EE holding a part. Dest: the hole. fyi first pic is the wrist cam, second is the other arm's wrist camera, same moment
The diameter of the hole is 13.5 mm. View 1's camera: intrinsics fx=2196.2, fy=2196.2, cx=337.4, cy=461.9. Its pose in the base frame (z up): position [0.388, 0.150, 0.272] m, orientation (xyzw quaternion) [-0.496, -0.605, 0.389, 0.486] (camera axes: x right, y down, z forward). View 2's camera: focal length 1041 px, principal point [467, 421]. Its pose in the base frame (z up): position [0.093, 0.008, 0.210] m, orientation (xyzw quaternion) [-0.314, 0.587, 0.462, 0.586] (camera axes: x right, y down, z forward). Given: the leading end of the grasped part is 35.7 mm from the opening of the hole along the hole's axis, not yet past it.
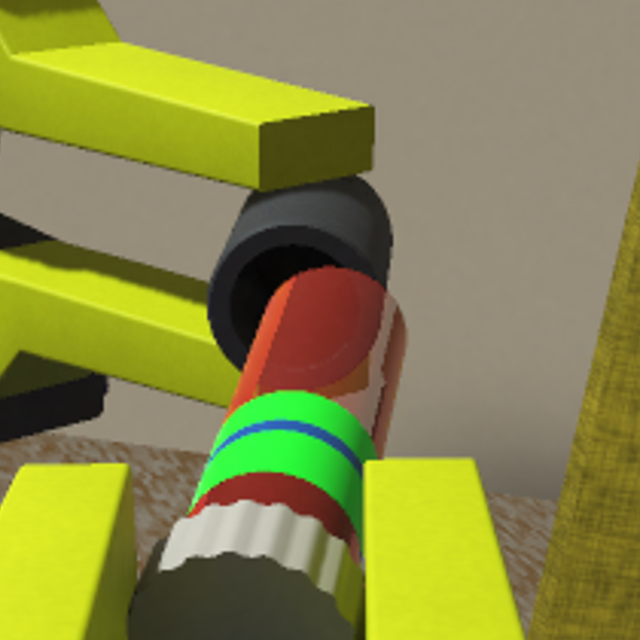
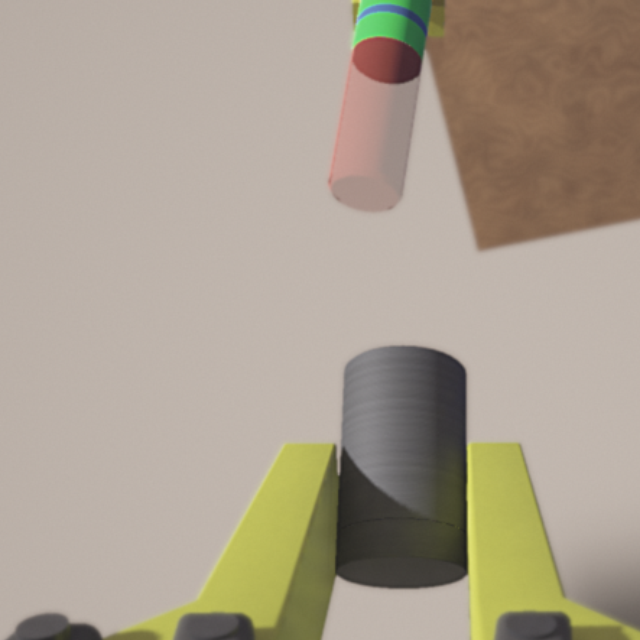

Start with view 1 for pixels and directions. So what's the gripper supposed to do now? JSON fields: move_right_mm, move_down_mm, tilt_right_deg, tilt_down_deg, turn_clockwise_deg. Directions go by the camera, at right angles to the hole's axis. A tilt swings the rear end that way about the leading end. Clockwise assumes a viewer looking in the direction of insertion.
{"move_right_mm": -6.4, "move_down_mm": 7.6, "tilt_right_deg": 3, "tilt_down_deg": -7, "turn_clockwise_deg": 0}
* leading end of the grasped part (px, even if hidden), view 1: [335, 331]
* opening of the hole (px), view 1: [294, 307]
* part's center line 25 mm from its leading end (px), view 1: [299, 454]
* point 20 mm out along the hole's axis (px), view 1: [278, 362]
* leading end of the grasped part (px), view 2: [364, 194]
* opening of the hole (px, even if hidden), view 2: [405, 371]
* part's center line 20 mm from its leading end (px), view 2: [381, 95]
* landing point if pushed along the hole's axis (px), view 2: [357, 388]
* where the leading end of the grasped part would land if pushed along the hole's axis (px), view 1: [356, 236]

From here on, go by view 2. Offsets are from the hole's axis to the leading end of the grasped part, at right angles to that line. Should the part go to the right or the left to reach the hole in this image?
The right

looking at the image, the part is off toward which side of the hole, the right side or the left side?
the left side
